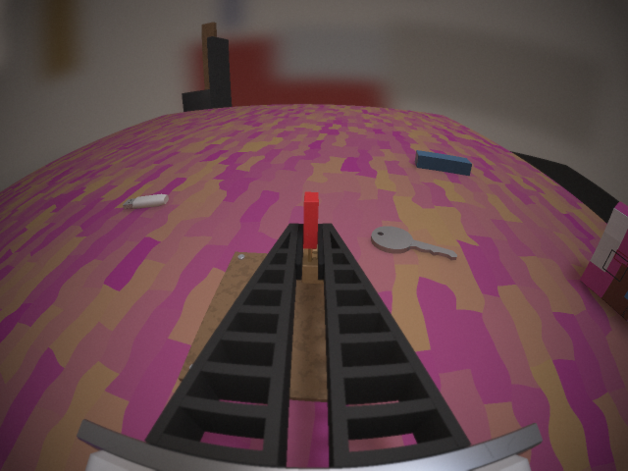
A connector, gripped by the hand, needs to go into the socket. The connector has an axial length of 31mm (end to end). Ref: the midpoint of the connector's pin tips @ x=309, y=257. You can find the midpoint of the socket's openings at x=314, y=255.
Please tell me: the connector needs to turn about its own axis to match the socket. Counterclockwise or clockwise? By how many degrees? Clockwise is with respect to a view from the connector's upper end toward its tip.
Clockwise, 4 degrees
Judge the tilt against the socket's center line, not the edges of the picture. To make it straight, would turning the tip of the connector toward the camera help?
No
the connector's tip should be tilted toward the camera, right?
no
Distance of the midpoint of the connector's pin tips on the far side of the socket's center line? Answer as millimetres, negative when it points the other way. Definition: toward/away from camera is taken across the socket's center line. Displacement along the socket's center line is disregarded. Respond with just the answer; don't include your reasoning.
-2
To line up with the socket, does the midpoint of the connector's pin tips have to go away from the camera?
Yes
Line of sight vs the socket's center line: 53 degrees
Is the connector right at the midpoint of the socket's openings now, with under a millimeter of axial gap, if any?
Yes
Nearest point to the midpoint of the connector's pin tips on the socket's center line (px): x=314, y=254
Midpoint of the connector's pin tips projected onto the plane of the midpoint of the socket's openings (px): x=309, y=258
